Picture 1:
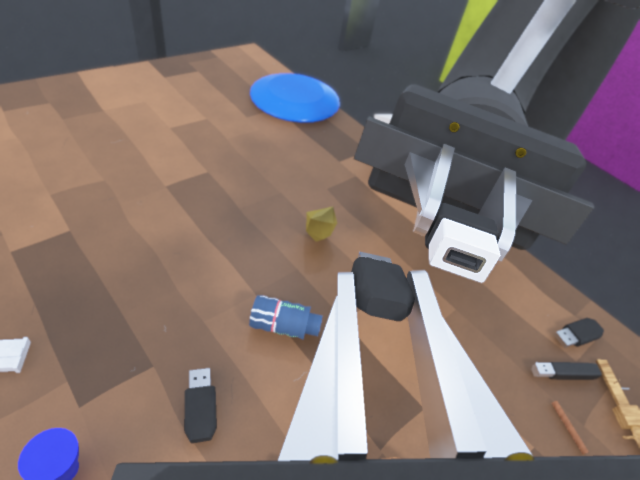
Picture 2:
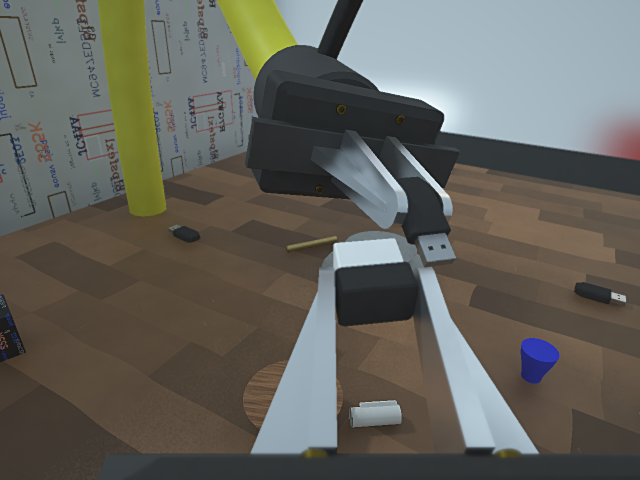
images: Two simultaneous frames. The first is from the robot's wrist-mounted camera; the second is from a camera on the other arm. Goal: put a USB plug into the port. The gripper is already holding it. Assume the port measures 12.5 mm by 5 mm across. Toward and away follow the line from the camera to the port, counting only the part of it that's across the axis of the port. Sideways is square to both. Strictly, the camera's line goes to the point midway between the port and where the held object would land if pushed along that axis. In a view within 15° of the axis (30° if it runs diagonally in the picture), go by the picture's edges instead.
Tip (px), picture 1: (373, 260)
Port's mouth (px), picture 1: (464, 260)
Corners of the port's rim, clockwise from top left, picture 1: (450, 249), (483, 260), (477, 270), (444, 259)
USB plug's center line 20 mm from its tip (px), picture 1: (379, 280)
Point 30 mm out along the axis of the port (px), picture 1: (471, 314)
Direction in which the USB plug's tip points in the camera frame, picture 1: [0.01, -0.30, 0.95]
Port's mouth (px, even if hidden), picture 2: (363, 255)
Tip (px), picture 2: (440, 263)
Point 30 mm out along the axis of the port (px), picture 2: (349, 205)
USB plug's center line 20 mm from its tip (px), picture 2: (423, 220)
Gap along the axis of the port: 3.6 mm
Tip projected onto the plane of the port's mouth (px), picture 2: (443, 269)
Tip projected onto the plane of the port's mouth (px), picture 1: (374, 255)

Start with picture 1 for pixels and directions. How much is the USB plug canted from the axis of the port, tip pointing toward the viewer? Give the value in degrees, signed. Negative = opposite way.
-14.0

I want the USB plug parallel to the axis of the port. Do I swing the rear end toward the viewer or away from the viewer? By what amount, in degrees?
Away, 14.0°

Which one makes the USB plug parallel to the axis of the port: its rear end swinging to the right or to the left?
Left

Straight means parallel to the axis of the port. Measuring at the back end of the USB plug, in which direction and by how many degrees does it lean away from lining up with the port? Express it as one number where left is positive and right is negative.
-11.4°

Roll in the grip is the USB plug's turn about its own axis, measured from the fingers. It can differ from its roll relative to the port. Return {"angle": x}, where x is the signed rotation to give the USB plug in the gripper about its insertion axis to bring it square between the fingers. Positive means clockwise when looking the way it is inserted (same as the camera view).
{"angle": -14.3}

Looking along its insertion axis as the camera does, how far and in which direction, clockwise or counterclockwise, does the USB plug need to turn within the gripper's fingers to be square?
It needs to turn 14.3° counterclockwise in the fingers.

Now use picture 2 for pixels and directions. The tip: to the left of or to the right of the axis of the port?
Right

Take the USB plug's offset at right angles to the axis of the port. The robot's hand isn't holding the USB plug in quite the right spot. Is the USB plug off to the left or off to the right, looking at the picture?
It's off to the right.
